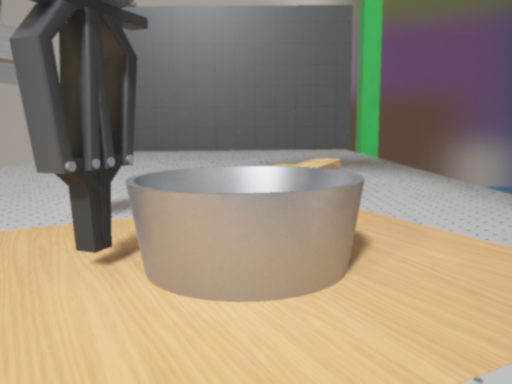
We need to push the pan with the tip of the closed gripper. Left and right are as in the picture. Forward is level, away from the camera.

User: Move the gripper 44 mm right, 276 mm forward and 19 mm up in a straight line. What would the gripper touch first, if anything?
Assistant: Nothing
